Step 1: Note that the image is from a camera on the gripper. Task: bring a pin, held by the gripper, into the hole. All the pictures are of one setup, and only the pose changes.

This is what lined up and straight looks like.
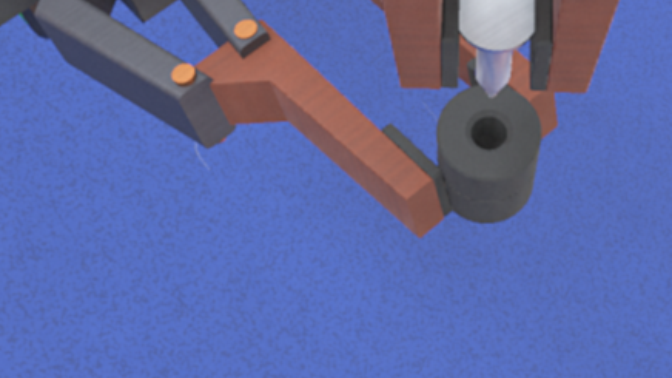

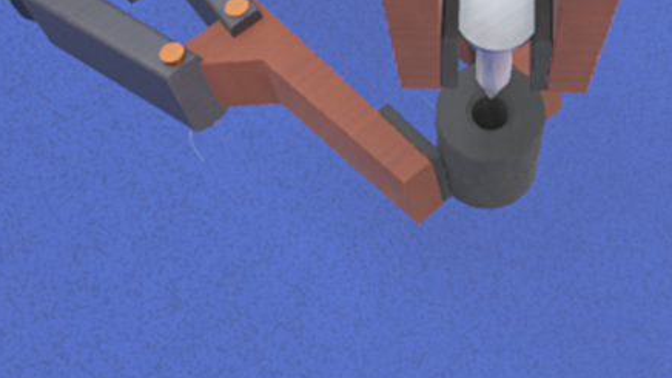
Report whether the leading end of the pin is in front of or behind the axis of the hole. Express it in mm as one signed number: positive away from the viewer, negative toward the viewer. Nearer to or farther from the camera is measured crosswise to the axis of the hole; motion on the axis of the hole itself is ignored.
0
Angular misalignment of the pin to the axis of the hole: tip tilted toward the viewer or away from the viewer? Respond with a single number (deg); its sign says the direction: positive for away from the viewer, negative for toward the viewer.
0.0
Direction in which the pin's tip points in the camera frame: [-0.02, 0.38, 0.92]

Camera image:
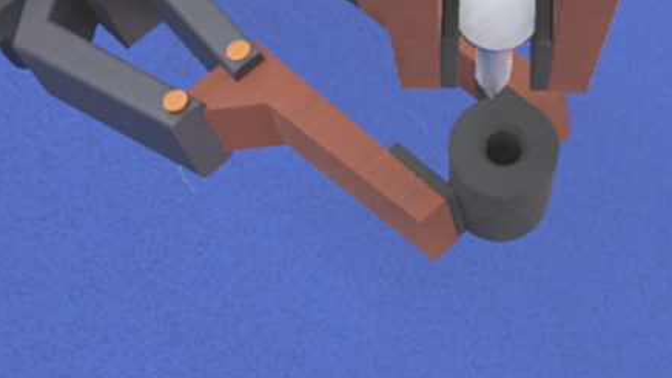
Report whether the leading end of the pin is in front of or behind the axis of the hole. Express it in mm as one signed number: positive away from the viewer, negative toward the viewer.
+6
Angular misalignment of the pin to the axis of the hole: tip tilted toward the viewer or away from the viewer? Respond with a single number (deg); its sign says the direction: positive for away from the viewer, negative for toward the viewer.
-0.2
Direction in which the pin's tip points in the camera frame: [-0.02, 0.39, 0.92]
